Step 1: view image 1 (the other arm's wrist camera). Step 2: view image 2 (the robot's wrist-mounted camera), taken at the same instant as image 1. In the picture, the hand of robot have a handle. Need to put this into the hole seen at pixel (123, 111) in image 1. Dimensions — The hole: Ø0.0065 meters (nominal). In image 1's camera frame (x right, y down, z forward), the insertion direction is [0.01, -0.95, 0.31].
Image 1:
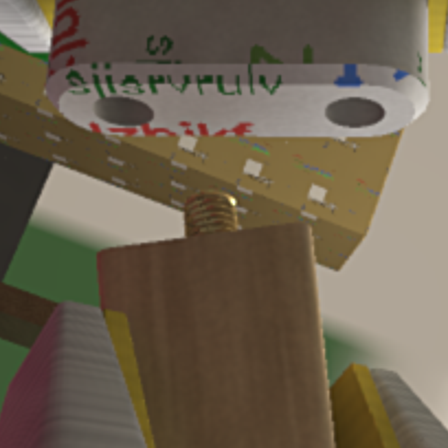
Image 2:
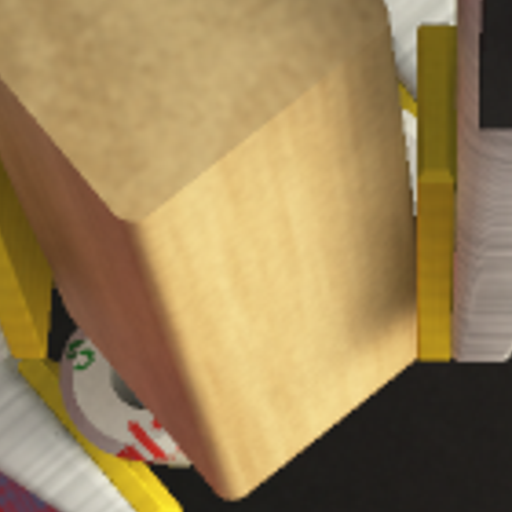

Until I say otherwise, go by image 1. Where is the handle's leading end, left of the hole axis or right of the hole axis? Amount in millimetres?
Right, 9.9 mm
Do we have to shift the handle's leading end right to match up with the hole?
No
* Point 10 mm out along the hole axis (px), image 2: [125, 363]
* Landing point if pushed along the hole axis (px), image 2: [271, 373]
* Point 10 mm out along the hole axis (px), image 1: [115, 197]
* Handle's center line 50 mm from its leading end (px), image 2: [175, 64]
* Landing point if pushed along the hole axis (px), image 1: [212, 143]
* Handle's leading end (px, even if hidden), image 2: [262, 366]
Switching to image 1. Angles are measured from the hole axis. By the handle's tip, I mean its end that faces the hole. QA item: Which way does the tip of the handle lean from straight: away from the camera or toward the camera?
The tip leans 13° away from the camera.
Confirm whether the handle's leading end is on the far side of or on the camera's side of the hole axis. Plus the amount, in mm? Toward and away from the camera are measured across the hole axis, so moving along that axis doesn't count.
Far side, 5.1 mm
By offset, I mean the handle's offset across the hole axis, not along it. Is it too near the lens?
No
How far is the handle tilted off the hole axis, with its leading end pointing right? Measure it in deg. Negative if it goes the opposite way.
-7
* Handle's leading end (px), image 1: [209, 205]
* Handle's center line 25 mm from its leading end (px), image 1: [229, 411]
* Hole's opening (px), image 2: [145, 372]
